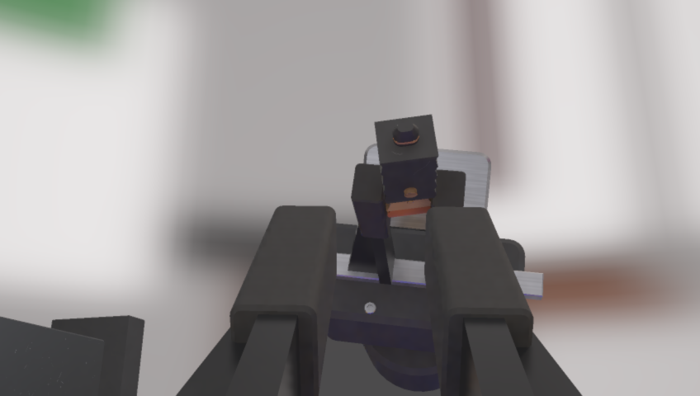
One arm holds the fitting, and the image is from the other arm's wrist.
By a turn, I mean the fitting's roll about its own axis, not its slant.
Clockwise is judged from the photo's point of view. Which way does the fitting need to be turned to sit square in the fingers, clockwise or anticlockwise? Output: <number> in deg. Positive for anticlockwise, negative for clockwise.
-13

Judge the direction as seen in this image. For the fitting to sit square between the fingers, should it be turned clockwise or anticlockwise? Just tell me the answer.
Clockwise

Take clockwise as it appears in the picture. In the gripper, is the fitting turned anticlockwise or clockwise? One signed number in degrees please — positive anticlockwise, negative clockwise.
+13

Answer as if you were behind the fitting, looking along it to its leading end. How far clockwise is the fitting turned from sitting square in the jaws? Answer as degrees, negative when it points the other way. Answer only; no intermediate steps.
+13
